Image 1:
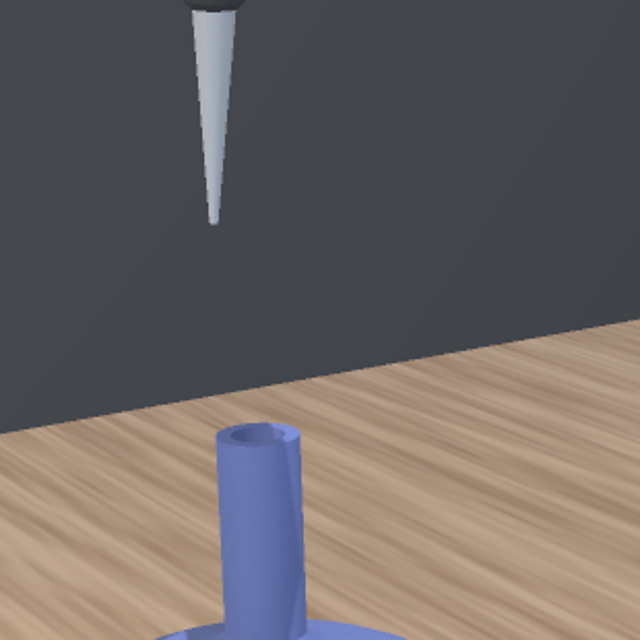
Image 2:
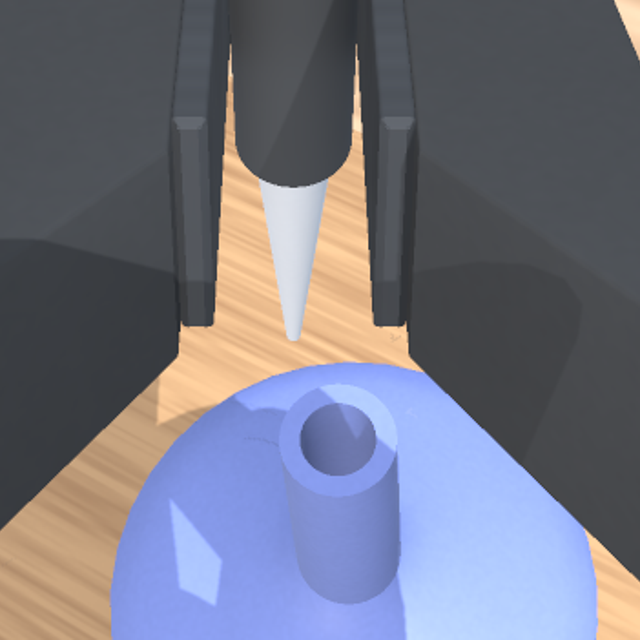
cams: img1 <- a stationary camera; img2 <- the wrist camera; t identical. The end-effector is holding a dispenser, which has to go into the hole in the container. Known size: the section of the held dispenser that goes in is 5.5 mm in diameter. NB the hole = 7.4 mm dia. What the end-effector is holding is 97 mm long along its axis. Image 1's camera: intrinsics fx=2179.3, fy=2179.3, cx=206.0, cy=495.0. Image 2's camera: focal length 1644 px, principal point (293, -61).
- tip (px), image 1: (213, 222)
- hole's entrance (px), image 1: (257, 434)
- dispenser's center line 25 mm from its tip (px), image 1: (214, 28)
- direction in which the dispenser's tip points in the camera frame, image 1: [0.00, 0.94, 0.34]
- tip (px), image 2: (293, 335)
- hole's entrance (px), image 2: (338, 439)
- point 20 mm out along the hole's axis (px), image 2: (328, 340)
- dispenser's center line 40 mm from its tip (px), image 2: (293, 34)
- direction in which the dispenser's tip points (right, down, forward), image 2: [0.00, 0.66, 0.75]
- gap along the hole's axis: 29.6 mm
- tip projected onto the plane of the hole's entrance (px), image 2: (312, 484)
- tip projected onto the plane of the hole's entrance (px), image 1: (223, 440)
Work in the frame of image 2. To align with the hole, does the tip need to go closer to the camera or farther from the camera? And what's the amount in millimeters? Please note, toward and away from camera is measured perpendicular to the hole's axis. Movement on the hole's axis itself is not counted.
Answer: farther, 4.2 mm
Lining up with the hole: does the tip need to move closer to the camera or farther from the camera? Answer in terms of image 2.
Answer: farther
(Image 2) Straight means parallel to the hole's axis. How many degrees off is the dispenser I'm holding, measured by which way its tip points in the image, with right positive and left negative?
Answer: -3°
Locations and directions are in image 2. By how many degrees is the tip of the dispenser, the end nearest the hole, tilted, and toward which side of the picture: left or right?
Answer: 3° to the left
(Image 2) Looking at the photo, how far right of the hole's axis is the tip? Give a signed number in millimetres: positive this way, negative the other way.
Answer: -2.9
